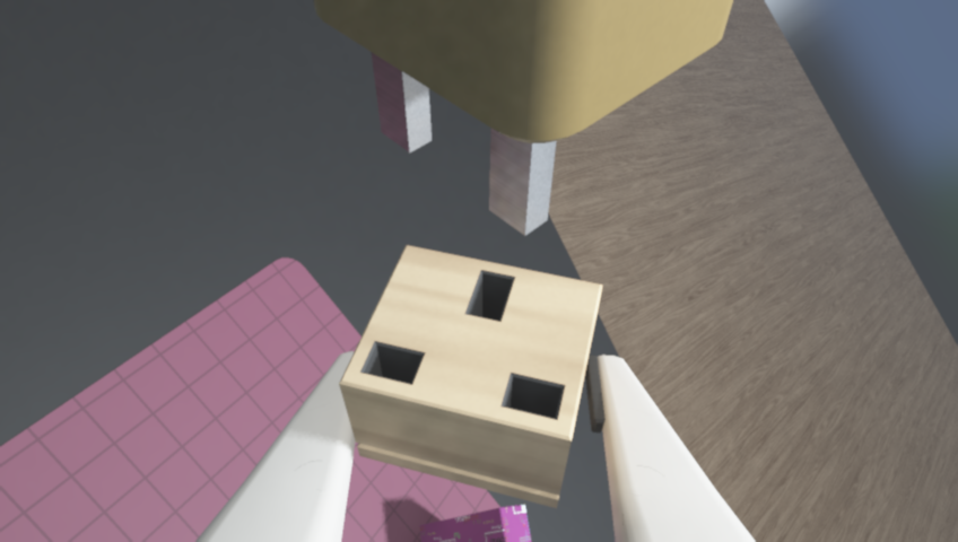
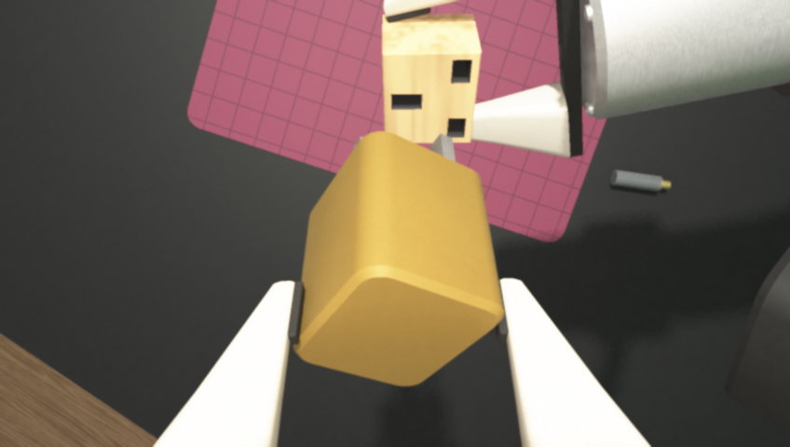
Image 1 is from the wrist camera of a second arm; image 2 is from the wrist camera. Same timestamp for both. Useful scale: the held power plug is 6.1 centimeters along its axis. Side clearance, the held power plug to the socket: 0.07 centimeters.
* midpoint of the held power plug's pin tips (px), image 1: x=508, y=145
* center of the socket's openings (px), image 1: x=478, y=329
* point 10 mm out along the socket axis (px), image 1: x=478, y=289
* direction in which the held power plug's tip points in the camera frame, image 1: [0.00, 0.66, 0.75]
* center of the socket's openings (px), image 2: x=429, y=101
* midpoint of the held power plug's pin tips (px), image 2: x=392, y=155
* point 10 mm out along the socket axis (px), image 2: x=431, y=120
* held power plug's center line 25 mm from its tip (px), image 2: x=393, y=217
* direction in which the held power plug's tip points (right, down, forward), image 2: [-0.01, -0.74, 0.68]
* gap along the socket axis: 0.027 m
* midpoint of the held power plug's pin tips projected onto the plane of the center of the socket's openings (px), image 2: x=391, y=99
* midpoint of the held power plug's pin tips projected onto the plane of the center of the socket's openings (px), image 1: x=503, y=275

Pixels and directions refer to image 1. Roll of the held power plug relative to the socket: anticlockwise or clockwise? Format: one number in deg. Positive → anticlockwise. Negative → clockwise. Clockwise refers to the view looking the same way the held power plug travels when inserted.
-31

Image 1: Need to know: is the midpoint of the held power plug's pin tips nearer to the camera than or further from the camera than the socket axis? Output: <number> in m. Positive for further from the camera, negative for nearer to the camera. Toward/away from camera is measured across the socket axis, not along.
0.012

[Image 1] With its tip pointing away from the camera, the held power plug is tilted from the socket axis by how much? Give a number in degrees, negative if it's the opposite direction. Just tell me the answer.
0

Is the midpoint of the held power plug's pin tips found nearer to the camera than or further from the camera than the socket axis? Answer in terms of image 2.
nearer
